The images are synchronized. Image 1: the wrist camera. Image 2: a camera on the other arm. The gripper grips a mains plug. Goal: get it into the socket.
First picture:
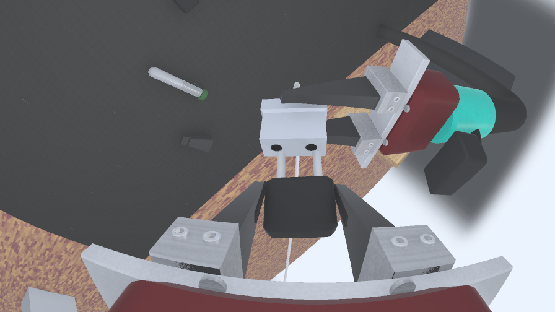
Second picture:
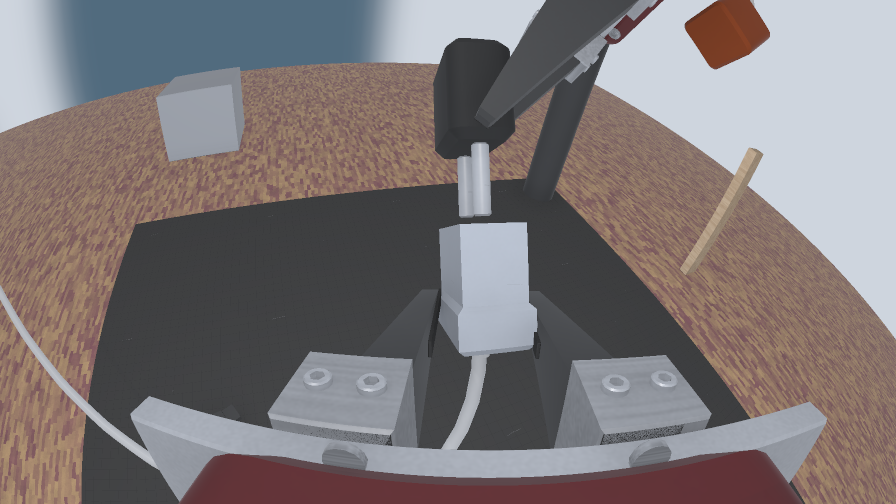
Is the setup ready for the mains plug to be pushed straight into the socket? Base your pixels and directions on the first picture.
Not yet. Tilt the mains plug's back end 2 degrees left, pivoting on its tip. Shift the mains plug 2.8 mm left and 1.1 mm to the near side. Then slide it straight in.
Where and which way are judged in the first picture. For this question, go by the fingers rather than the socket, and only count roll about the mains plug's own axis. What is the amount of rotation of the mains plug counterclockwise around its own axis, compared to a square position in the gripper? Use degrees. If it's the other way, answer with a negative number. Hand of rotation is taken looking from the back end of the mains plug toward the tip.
+5
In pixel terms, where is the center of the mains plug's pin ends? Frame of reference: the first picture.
[298, 152]
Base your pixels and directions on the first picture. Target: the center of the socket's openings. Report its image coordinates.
[293, 147]
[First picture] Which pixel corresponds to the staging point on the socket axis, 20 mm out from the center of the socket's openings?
[292, 180]
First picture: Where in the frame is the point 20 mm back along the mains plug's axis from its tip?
[299, 186]
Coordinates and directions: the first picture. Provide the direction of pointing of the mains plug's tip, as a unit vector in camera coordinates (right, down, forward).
[0.03, -0.83, 0.56]
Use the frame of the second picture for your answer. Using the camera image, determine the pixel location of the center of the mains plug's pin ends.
[473, 216]
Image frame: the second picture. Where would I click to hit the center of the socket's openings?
[476, 226]
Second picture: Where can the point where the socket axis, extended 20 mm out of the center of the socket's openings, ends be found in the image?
[473, 155]
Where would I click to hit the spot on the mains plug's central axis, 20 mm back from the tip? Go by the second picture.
[471, 143]
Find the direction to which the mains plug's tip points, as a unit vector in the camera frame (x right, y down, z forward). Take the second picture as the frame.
[0.03, 1.00, 0.08]
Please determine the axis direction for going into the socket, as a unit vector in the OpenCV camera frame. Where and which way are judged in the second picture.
[0.04, 1.00, 0.03]
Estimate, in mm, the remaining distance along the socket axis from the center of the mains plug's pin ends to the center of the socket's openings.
2.4 mm
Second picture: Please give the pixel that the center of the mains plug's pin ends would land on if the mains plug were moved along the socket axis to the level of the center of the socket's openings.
[474, 225]
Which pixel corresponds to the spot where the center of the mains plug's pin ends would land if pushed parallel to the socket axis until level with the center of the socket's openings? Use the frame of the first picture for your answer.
[298, 149]
